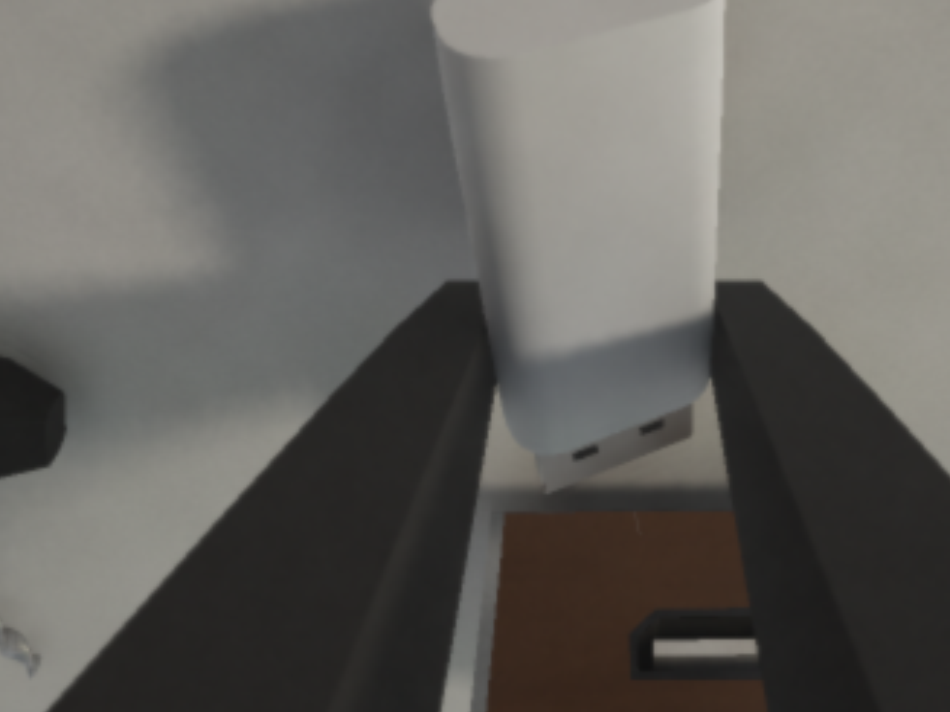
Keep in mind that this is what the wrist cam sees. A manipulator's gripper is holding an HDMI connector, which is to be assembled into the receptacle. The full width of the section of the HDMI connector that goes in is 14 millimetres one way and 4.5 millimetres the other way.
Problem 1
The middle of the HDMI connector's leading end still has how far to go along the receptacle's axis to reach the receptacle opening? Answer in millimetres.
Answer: 23.6 mm
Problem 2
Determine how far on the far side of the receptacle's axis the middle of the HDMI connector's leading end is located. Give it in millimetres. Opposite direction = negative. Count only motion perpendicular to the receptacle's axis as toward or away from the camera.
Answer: +4.5
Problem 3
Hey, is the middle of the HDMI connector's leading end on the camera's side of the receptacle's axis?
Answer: no
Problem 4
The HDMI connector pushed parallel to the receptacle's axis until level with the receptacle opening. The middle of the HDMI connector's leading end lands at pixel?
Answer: (613,587)
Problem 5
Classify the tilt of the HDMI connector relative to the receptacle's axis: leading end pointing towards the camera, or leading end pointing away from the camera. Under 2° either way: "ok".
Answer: away
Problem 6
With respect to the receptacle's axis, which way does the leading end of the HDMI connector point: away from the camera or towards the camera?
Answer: away
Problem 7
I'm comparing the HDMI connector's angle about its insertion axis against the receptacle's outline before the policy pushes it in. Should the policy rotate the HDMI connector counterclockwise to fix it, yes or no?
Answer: No.
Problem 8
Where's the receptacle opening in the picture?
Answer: (710,643)
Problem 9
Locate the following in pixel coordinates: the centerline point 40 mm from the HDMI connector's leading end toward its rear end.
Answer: (588,111)
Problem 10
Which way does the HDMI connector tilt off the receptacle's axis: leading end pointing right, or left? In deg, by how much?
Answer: right, 1°
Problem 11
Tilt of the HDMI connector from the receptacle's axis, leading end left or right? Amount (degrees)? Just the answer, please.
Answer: right, 1°
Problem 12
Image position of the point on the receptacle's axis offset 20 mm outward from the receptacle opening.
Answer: (721,524)
